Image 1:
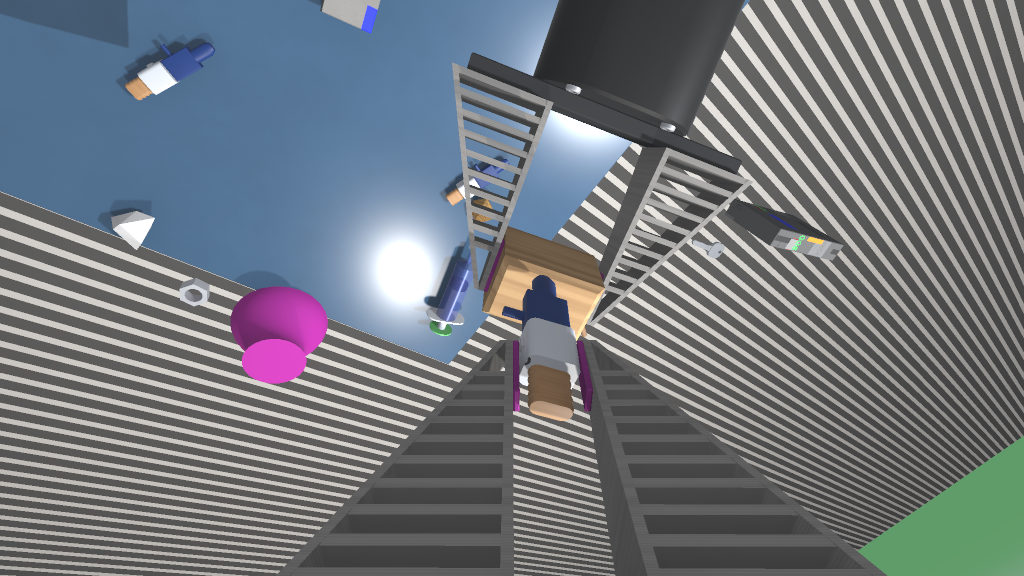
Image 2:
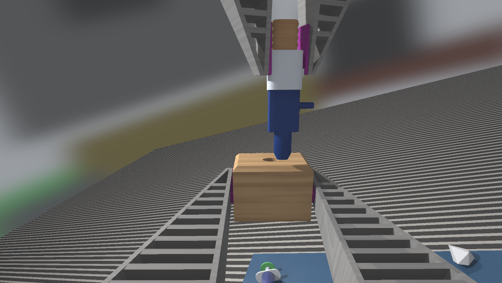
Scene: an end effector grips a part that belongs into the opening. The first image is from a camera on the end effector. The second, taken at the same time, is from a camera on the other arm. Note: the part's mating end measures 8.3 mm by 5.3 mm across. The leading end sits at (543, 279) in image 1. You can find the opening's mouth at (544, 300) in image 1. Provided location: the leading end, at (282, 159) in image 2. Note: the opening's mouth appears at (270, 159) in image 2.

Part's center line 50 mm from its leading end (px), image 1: (549, 379)
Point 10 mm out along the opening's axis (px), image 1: (546, 315)
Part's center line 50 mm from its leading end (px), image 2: (284, 47)
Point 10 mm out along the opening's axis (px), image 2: (271, 140)
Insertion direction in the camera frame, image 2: [0.01, 0.97, 0.26]
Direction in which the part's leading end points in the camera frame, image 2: [0.01, 0.98, 0.20]
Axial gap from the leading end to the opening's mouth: 3.6 mm
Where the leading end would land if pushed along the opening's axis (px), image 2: (282, 166)
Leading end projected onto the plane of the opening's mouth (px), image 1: (543, 274)
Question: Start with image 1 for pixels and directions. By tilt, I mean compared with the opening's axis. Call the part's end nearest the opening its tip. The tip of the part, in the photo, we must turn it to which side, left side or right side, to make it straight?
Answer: left
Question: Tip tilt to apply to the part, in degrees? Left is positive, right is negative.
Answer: +2°
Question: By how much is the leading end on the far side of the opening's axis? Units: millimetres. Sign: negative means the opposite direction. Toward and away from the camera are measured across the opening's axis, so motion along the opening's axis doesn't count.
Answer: -11.0
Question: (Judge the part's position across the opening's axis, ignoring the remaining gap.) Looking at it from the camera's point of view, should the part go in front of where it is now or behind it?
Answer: behind
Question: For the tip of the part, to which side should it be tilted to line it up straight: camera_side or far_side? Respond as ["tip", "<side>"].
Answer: ["tip", "far_side"]
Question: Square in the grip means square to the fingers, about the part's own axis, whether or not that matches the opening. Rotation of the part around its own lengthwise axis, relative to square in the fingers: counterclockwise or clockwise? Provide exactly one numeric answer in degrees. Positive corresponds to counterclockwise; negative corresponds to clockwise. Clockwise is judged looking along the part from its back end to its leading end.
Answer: -19
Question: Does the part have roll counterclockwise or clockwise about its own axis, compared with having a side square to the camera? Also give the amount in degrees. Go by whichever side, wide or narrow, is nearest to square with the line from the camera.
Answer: Clockwise, 23°
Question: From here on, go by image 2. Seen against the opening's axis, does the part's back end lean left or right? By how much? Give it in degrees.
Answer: 0°
